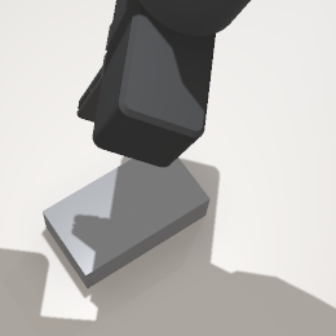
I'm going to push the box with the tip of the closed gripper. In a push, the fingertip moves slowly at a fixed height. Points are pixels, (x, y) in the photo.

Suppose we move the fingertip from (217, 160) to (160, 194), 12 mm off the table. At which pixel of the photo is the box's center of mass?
(126, 213)

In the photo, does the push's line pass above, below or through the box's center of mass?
Through it

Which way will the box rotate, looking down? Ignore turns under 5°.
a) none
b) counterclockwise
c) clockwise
a
